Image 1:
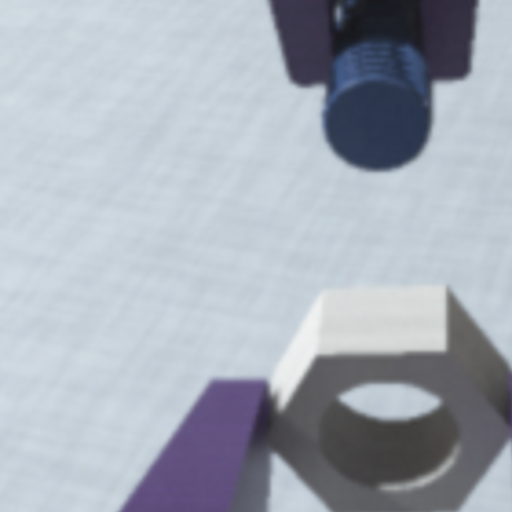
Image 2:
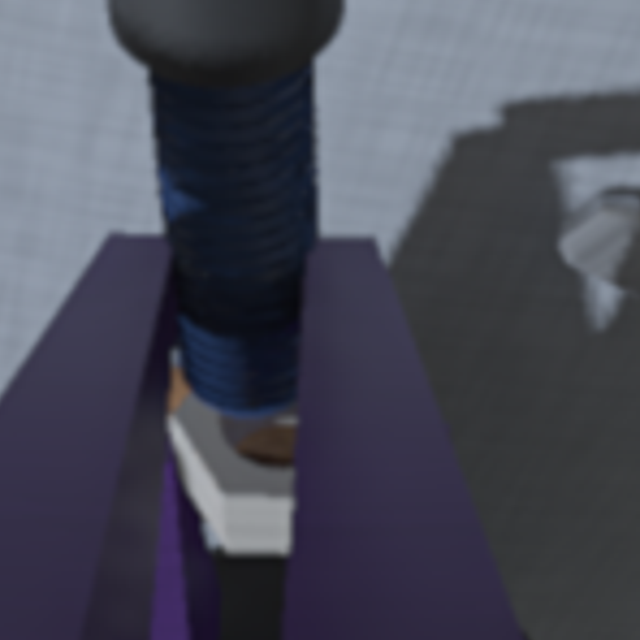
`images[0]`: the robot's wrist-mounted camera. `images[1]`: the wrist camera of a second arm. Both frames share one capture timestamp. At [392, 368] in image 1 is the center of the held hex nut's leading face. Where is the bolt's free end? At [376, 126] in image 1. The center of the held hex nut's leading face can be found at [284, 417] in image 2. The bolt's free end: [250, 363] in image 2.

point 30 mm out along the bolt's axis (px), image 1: [363, 289]
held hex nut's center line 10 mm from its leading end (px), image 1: [388, 436]
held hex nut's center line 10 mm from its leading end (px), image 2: [287, 472]
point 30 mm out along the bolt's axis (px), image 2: [264, 545]
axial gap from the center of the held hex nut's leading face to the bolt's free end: 26 mm
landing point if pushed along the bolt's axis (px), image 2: [275, 251]
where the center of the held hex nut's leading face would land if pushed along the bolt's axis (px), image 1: [398, 224]
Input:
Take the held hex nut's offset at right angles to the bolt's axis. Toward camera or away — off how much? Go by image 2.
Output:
12 mm away from the camera.
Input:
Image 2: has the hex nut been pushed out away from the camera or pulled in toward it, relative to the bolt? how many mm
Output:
pushed out away from the camera, 12 mm
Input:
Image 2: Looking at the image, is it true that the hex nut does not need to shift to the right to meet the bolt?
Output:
Yes
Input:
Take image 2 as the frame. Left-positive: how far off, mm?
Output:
-3 mm
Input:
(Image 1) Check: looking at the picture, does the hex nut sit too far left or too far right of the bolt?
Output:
Too far right
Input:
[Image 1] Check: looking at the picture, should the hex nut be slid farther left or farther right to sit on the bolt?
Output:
Farther left
